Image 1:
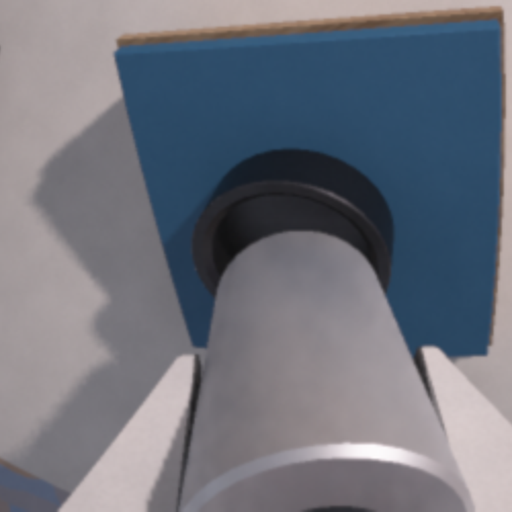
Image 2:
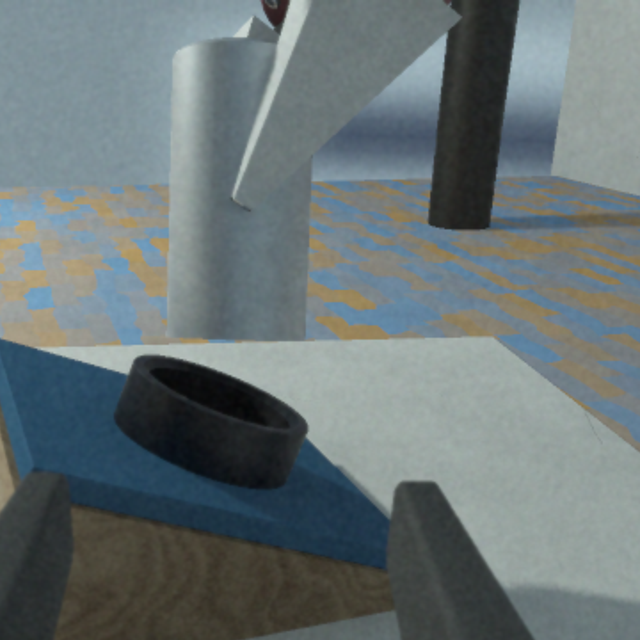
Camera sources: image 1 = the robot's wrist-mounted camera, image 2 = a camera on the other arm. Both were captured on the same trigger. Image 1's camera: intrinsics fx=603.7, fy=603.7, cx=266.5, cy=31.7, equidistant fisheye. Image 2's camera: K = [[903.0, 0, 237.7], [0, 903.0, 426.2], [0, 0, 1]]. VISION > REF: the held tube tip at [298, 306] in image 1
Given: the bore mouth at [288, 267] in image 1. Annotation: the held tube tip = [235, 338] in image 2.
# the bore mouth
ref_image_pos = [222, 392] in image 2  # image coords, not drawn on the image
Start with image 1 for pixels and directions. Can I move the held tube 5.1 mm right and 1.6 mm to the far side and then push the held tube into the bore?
No. That move goes the wrong way. Swing the held tube's rear end 9° left and 19° to the far side, pivoting on its tip. Move the held tube 5.1 mm left and 1.6 mm to the far side. Then slide it straight in.
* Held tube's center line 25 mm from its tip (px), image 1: [305, 363]
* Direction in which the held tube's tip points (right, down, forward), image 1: [0.00, -0.02, 1.00]
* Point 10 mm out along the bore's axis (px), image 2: [236, 358]
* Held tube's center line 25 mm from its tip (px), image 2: [238, 245]
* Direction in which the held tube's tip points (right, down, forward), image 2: [-0.03, 0.99, 0.12]
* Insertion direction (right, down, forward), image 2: [-0.37, 0.90, 0.25]
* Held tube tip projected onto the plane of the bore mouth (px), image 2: [217, 385]
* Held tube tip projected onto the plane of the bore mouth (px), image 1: [309, 268]
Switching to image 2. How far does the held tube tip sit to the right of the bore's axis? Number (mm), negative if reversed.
-2.0
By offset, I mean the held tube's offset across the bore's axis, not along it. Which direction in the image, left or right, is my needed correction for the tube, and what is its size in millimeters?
Right, 2.0 mm
